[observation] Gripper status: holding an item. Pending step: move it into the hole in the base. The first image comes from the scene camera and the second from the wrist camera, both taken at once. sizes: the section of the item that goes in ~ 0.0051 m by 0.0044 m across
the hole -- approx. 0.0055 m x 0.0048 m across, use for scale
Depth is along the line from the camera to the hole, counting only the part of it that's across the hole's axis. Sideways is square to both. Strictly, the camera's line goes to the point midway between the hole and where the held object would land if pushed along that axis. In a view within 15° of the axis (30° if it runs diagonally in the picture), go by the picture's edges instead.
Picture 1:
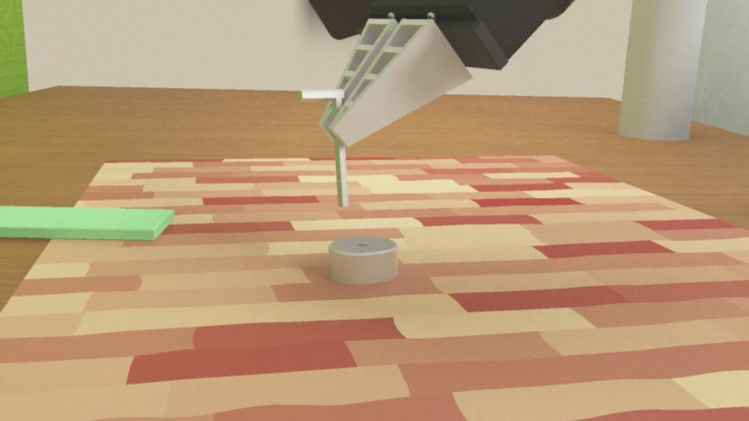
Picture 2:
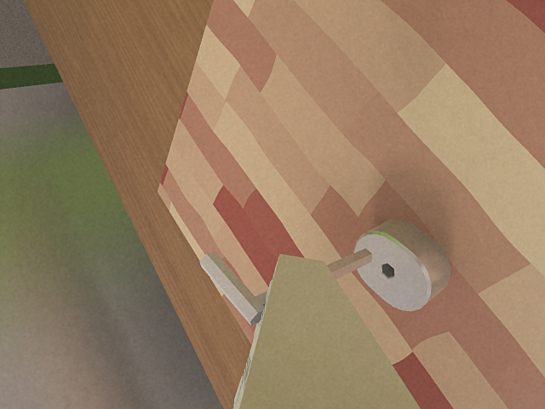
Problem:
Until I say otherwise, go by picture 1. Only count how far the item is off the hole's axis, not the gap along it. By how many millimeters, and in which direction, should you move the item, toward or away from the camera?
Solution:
9.0 mm toward the camera
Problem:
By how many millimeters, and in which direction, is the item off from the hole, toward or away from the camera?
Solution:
9.0 mm away from the camera
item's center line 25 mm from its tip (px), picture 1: x=339, y=149
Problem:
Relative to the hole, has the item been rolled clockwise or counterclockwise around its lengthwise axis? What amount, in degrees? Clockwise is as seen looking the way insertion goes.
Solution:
clockwise, 1°
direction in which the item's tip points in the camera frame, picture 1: [0.06, 1.00, 0.06]
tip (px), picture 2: x=366, y=255
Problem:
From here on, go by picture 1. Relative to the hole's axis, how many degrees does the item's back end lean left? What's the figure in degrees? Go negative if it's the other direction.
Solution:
5
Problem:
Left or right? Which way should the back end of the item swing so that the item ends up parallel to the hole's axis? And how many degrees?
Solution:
right, 5°
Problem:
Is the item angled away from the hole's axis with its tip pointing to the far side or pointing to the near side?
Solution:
near side
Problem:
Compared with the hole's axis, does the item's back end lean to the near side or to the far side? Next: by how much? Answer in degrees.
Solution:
far side, 10°
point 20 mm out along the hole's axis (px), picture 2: x=350, y=296
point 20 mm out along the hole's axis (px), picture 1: x=363, y=199
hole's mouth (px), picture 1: x=362, y=244
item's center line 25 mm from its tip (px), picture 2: x=316, y=279
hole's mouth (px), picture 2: x=387, y=271
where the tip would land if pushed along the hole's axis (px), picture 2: x=392, y=239
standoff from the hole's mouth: 14.4 mm
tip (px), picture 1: x=343, y=206
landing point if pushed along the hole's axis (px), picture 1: x=342, y=238
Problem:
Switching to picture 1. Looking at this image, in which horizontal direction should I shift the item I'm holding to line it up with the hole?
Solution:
To the right.
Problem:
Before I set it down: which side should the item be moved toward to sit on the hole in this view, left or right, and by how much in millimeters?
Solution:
Right, 8.7 millimeters
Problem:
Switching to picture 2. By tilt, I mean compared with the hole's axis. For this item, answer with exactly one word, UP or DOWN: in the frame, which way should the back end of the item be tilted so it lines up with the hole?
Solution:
DOWN
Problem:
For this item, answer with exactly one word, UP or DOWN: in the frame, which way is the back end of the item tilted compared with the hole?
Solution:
UP
